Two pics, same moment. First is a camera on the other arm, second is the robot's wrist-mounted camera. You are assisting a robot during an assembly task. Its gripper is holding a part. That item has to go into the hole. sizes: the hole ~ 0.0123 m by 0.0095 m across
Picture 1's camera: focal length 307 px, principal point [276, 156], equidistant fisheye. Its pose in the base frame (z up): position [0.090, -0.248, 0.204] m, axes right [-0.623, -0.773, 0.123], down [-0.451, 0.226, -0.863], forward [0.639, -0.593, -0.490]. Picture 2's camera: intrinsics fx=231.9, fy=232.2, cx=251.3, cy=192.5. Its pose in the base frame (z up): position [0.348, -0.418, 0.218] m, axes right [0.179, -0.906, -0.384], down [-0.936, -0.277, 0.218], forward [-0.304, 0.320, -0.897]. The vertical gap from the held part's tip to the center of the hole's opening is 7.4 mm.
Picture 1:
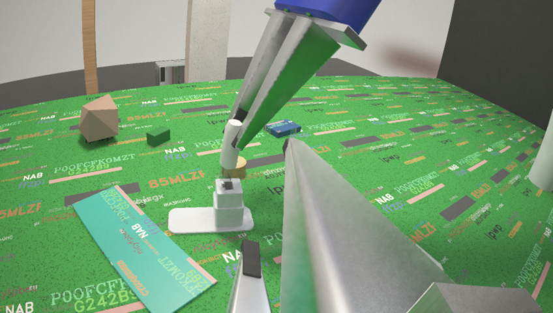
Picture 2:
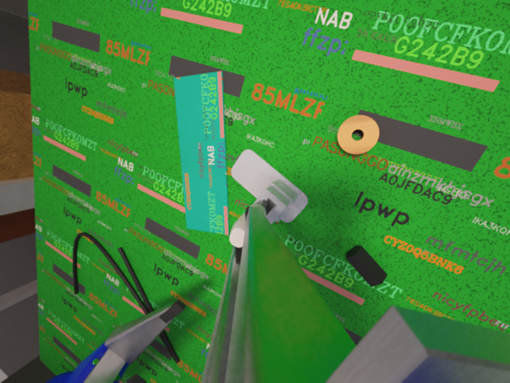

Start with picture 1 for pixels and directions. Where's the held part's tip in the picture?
[225, 179]
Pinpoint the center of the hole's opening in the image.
[228, 185]
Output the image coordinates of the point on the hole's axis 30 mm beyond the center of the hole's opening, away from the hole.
[230, 157]
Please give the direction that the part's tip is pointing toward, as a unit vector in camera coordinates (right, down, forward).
[-0.22, 0.87, 0.44]
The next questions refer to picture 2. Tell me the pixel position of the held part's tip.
[261, 207]
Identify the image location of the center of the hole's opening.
[267, 207]
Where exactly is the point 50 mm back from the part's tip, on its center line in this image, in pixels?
[240, 234]
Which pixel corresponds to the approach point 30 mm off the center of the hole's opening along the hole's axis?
[254, 218]
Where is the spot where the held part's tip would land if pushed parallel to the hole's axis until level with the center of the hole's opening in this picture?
[264, 204]
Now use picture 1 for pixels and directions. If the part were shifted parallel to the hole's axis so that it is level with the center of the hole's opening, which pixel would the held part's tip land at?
[225, 185]
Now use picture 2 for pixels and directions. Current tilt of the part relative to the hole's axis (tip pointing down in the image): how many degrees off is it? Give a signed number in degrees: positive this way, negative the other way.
-3
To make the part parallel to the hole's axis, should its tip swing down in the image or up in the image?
down
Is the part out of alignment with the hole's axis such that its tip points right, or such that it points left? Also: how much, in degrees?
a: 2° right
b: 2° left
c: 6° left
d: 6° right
c
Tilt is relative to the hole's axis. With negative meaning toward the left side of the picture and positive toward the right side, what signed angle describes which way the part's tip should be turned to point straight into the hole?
+6°
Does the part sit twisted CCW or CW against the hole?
It sits twisted 13° CCW.
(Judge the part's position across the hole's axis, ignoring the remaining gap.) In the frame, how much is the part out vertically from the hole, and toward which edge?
2.0 mm, toward the top edge
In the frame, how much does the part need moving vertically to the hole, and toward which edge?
2.0 mm, toward the bottom edge
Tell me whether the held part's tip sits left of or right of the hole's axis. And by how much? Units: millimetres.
left, 2.8 mm
